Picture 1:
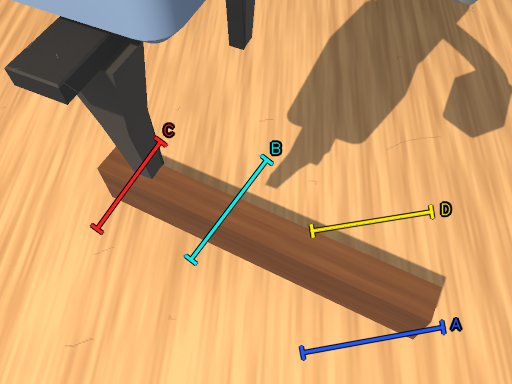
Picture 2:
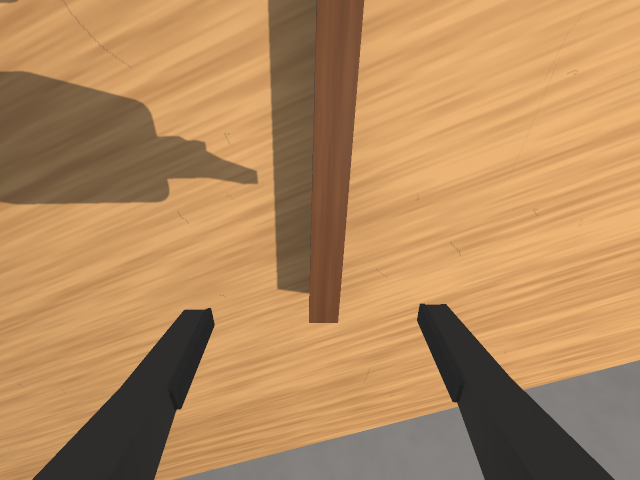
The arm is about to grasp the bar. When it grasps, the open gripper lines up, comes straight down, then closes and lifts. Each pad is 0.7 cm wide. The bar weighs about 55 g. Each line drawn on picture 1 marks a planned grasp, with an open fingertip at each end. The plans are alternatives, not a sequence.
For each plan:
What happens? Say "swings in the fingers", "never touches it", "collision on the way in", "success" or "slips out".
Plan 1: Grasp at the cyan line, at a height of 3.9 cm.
never touches it
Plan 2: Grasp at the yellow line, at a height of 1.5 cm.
collision on the way in
